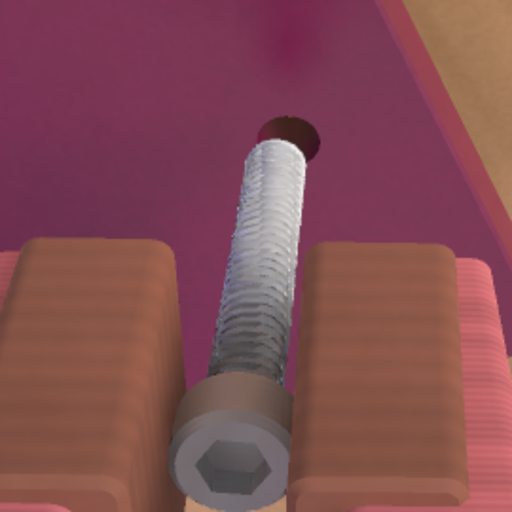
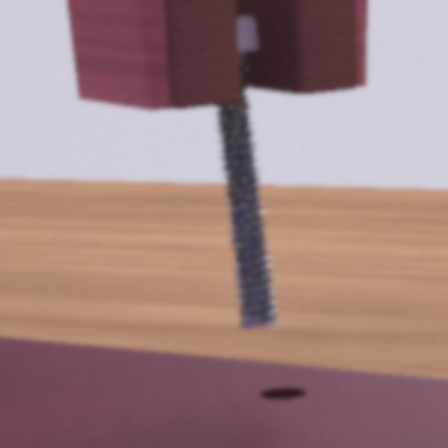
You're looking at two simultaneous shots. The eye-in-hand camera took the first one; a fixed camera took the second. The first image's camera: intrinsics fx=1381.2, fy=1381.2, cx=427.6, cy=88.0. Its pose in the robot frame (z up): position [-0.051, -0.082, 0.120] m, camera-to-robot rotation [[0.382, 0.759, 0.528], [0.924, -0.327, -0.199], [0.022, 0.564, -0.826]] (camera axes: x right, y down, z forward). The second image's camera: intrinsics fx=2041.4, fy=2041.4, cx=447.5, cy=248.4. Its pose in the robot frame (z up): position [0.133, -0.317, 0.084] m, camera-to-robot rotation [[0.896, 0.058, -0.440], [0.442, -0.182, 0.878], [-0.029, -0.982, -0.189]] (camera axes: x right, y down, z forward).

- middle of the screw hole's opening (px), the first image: (288, 141)
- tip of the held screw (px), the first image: (276, 164)
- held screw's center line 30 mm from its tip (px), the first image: (242, 401)
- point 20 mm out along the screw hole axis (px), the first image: (272, 299)
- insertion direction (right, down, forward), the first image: [-0.02, -0.56, 0.83]
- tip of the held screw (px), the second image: (260, 325)
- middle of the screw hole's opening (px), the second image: (282, 393)
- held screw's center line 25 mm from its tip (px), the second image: (233, 114)
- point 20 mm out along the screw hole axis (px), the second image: (275, 226)
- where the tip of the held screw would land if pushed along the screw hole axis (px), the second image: (263, 388)
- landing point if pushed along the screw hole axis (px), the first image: (282, 109)
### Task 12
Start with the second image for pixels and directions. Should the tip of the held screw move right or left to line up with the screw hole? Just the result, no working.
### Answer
right
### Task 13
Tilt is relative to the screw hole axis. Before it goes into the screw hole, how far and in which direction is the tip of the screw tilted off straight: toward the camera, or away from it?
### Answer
7° toward the camera
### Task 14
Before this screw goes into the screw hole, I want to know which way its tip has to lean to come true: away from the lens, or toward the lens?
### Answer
Away from the lens
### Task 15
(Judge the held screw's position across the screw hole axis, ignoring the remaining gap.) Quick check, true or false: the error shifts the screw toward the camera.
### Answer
False
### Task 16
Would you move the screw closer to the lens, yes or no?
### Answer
Yes
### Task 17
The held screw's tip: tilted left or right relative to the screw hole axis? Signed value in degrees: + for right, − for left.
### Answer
4
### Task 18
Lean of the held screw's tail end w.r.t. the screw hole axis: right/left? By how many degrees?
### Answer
left, 4°
